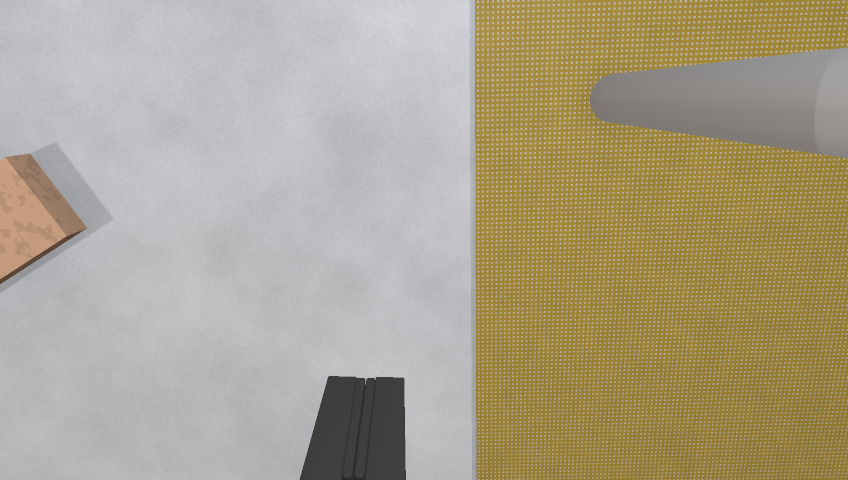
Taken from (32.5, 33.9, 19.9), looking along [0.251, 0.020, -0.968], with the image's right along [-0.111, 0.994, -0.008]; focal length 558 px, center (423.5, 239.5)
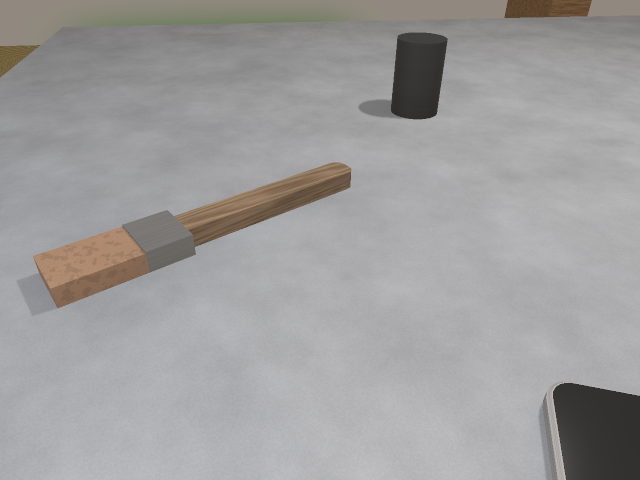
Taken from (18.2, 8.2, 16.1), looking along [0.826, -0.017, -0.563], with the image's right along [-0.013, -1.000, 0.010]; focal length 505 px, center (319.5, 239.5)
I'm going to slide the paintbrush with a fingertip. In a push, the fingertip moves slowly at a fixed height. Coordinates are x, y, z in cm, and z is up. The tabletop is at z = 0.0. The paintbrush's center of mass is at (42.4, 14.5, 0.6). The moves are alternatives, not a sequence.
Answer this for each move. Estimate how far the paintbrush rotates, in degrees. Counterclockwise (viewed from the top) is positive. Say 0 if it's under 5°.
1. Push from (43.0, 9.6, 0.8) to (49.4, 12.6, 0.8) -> 32
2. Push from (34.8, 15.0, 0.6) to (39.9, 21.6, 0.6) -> -25
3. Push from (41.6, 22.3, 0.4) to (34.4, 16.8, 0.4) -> 35
